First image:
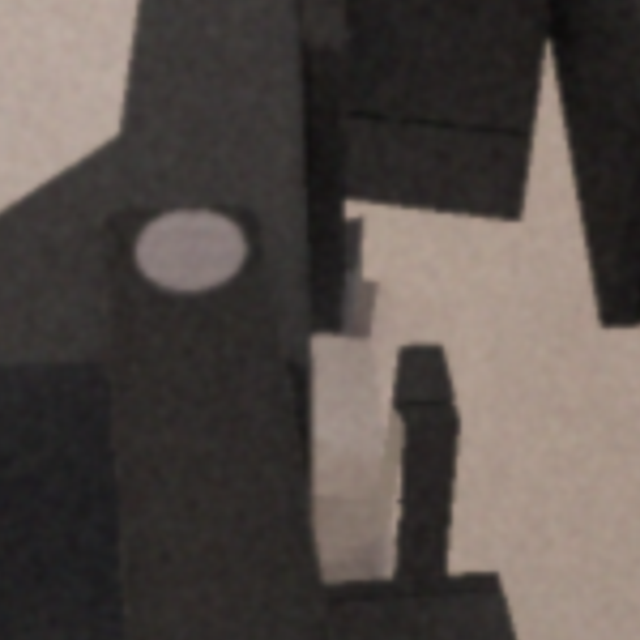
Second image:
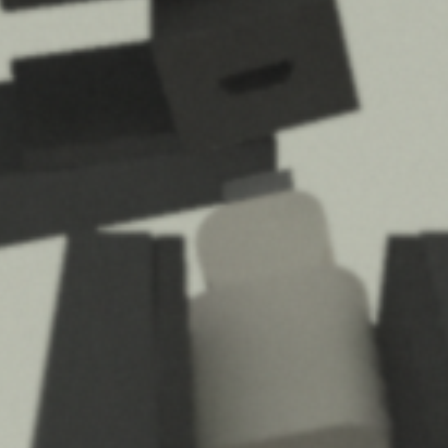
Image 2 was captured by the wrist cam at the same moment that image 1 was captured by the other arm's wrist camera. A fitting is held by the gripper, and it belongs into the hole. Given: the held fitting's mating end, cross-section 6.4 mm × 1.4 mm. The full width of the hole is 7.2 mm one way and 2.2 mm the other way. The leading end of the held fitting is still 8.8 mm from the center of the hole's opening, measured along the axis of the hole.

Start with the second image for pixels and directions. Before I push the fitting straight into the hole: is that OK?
Not yet. Twist the fitting 2 degrees counterclockwise, as seen from its back end. Move the fitting 1.0 mm right and 5.6 mm toward the camera. Then slide it straight in.
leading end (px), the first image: [349, 242]
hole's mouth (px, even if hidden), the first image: [438, 133]
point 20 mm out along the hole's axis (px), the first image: [422, 356]
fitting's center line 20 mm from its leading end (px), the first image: [340, 450]
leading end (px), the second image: [258, 180]
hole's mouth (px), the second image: [257, 79]
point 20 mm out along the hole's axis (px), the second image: [271, 192]
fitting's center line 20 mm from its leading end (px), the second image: [273, 307]
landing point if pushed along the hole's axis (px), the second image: [253, 133]
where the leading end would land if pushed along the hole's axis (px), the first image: [354, 139]
